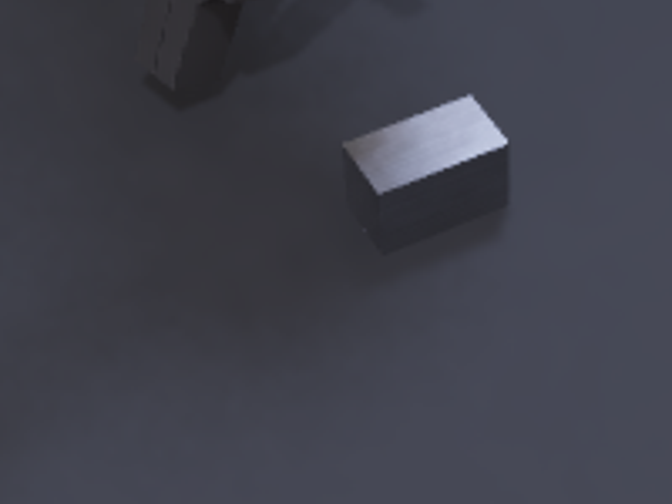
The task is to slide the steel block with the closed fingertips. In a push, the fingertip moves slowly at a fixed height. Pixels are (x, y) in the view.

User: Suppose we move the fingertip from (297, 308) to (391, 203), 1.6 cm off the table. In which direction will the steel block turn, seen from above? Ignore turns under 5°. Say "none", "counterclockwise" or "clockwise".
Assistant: none
